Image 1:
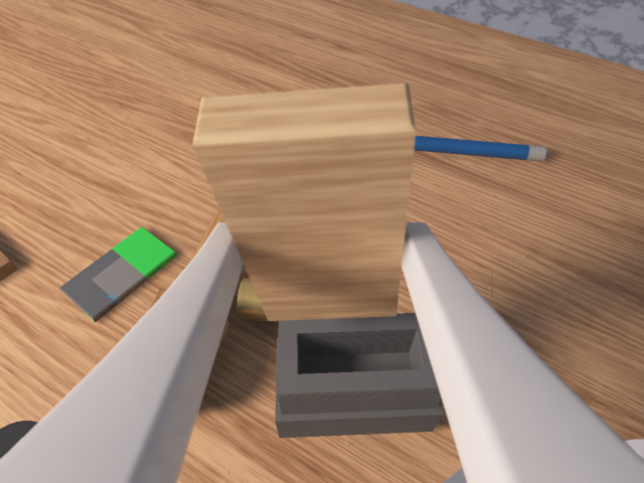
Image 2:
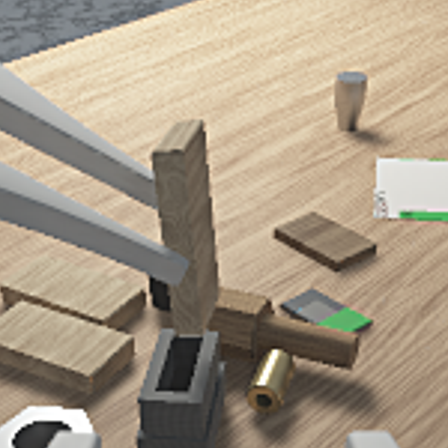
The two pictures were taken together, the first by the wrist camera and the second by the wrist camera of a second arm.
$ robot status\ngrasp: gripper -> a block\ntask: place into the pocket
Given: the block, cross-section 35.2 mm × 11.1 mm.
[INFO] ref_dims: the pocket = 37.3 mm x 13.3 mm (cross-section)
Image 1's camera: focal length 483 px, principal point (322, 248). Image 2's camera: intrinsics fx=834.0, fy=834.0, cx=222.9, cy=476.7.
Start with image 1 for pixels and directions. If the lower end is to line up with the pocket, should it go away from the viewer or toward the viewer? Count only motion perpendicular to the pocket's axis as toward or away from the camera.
toward

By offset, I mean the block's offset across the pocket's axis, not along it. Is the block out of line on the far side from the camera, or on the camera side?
On the far side from the camera, 5.7 mm.

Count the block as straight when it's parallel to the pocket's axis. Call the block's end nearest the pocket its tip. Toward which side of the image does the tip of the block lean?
Right

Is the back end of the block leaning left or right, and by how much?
Left, 4°

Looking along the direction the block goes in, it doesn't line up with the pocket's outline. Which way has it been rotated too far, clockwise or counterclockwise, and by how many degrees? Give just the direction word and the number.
clockwise 2

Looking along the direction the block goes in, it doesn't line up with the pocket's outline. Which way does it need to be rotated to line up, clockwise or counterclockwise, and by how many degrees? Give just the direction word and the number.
counterclockwise 2

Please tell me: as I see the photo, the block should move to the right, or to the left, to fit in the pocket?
To the right

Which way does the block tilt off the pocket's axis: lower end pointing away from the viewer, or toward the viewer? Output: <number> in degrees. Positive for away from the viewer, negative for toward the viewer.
5

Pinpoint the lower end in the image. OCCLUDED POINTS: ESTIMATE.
(331, 301)

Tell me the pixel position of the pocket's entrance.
(358, 350)

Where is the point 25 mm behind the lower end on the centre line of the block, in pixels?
(324, 254)

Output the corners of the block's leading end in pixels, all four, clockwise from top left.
(273, 289), (390, 284), (393, 314), (271, 319)

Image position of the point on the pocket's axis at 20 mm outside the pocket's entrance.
(363, 318)

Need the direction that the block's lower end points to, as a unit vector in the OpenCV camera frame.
[0.08, 0.54, 0.84]

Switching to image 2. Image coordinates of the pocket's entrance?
(180, 363)

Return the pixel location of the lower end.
(198, 315)

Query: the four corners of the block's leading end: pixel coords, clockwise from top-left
(195, 296), (218, 296), (201, 336), (177, 336)

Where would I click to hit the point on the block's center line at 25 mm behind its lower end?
(191, 255)

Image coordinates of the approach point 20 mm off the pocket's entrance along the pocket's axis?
(177, 321)

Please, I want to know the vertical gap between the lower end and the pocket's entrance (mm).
17.8

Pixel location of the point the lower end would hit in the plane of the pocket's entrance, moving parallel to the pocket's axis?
(200, 352)

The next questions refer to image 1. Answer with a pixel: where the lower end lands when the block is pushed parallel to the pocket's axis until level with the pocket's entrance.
(330, 331)
